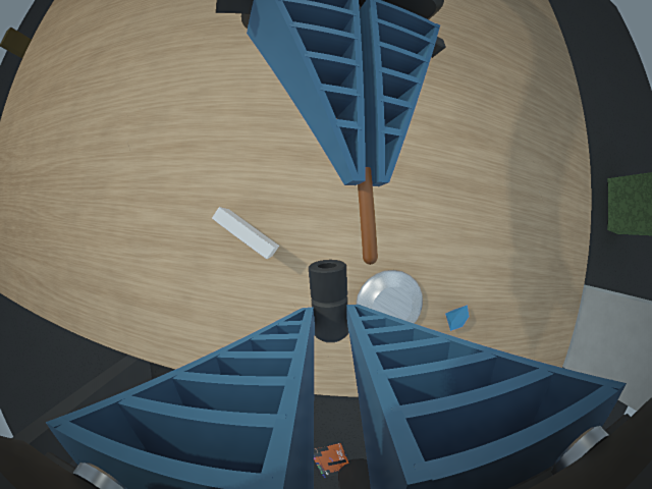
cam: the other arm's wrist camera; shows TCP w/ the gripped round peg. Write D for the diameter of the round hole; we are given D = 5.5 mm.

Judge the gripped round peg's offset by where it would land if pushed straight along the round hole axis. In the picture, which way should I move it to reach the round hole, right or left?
left

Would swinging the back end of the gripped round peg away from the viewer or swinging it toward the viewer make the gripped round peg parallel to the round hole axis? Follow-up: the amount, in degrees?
14° toward

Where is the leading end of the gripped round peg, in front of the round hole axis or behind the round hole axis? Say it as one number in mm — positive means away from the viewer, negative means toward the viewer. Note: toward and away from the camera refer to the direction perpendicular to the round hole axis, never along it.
-4
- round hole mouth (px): (327, 264)
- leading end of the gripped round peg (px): (370, 264)
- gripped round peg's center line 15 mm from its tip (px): (367, 209)
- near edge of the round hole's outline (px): (326, 267)
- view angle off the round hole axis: 72°
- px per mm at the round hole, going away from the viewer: 1.1

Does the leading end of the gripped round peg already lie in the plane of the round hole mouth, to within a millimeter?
yes
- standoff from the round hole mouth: 1 mm
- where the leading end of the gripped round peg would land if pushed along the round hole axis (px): (370, 267)
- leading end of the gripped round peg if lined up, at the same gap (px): (327, 262)
